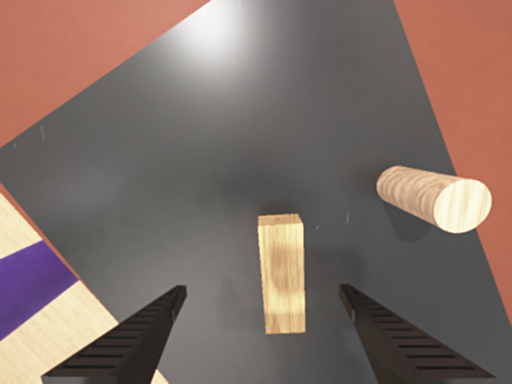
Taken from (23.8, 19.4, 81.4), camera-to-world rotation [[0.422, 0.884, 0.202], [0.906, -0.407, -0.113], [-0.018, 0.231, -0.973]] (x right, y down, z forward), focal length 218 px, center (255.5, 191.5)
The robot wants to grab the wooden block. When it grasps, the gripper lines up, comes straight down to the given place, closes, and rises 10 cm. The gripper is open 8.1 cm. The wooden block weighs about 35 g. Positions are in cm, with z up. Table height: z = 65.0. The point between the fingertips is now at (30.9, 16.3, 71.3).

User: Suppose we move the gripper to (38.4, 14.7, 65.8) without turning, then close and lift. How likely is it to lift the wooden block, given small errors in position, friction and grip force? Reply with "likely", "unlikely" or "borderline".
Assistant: borderline
